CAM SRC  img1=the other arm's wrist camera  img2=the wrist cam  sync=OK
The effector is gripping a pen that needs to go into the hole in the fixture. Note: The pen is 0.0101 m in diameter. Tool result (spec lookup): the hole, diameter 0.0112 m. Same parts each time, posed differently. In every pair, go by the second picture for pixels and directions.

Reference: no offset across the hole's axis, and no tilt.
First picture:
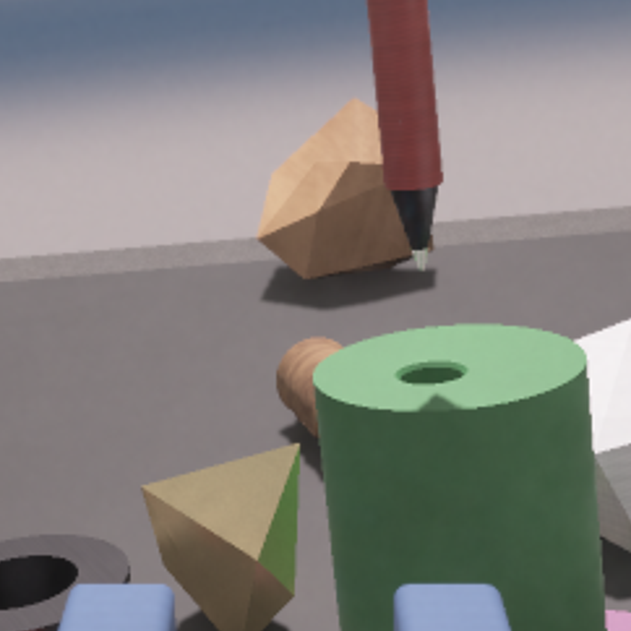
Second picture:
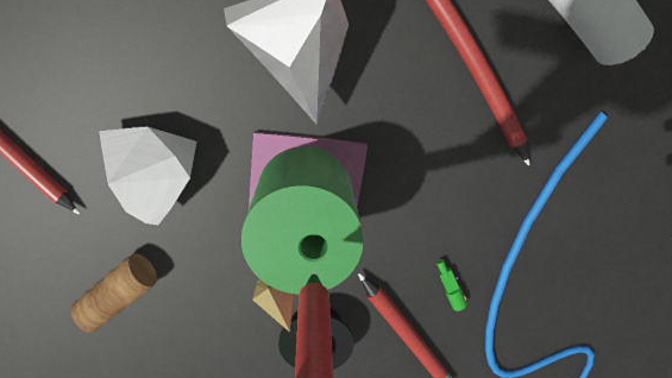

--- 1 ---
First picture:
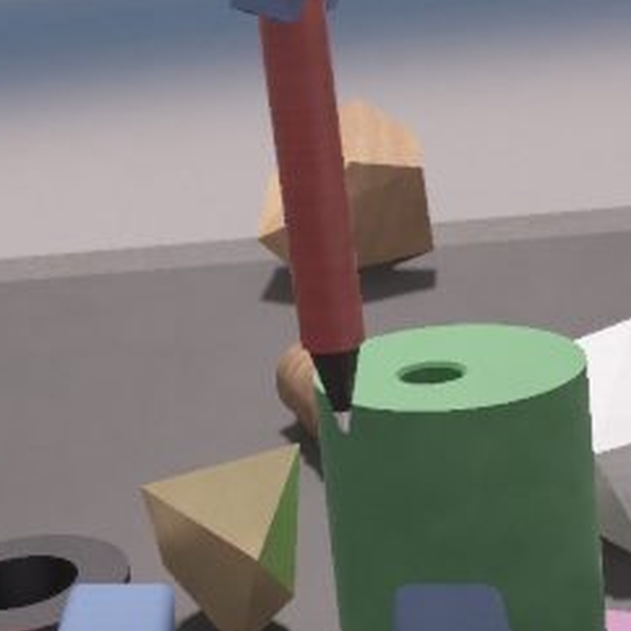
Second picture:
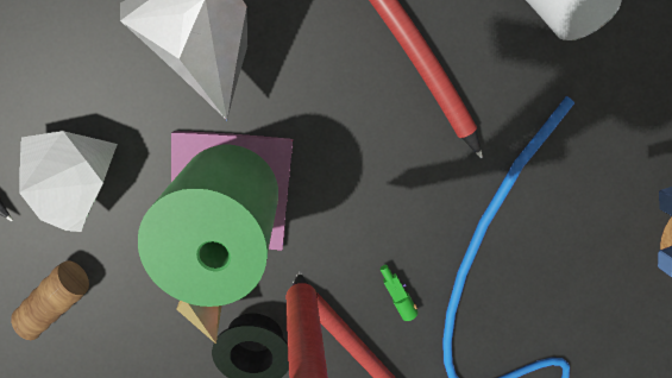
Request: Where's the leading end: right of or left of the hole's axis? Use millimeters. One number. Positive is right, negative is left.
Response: 31
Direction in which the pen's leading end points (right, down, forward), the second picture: [-0.06, -0.55, 0.83]

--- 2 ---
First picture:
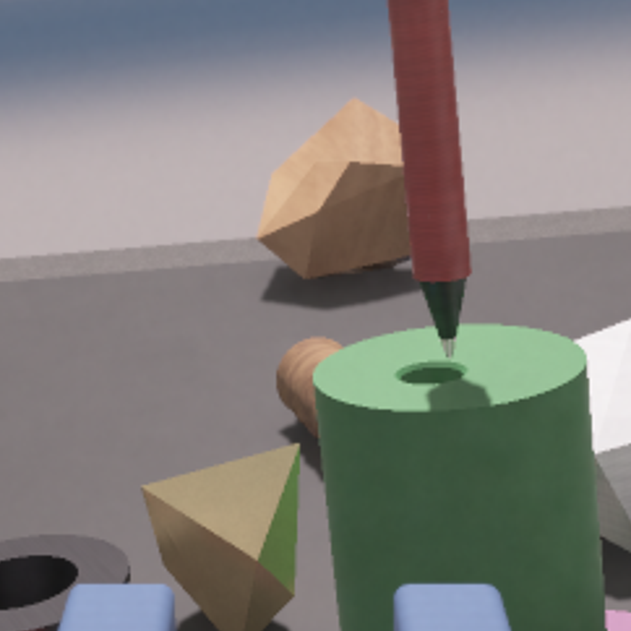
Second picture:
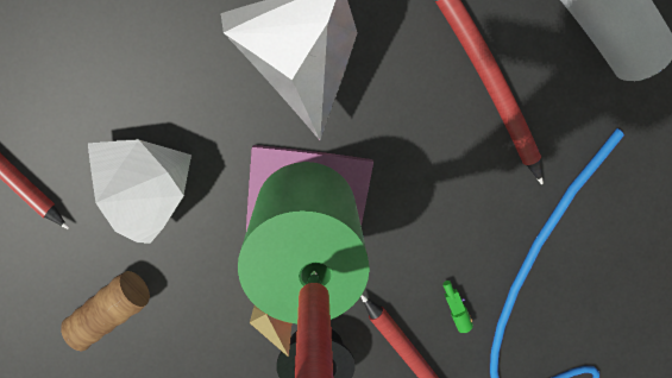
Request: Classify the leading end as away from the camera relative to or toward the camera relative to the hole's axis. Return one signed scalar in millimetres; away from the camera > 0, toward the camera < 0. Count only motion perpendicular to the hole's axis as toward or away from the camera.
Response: -3
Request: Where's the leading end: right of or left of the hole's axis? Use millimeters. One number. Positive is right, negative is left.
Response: -1
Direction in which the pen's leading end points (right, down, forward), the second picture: [0.01, -0.55, 0.83]
